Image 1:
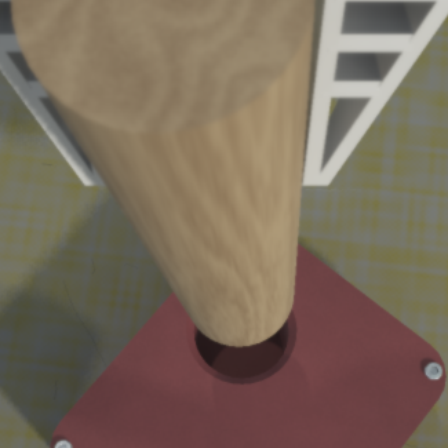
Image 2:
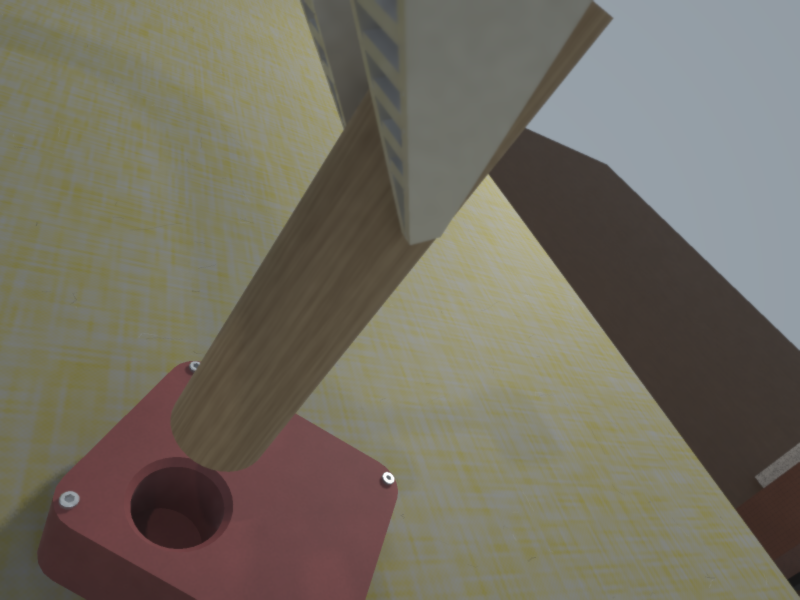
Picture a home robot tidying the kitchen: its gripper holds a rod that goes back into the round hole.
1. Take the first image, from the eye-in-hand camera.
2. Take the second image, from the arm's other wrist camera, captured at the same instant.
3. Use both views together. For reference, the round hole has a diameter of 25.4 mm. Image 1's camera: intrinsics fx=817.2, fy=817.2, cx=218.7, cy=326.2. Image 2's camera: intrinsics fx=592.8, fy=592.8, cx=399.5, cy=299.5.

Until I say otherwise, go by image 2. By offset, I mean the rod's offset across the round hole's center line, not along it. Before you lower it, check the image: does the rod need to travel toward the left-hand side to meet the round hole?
Yes

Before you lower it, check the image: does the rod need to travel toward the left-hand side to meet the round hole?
Yes

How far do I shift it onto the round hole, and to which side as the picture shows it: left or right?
1 mm to the left

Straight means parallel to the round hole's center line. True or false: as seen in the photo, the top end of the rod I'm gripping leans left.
False

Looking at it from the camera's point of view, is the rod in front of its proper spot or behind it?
front

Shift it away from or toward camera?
Away

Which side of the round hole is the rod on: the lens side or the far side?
the lens side

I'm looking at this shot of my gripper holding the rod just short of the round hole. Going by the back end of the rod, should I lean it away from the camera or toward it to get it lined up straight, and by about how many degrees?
Away from the camera, 2°
